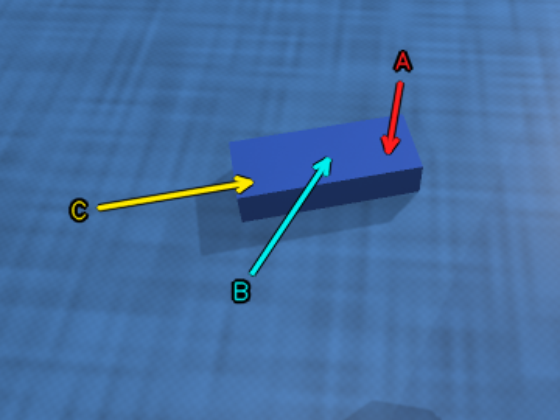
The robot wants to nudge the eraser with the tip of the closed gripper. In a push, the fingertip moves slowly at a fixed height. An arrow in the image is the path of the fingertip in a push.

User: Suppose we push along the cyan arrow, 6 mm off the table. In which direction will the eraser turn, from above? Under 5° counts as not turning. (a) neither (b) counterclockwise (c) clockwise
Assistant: c
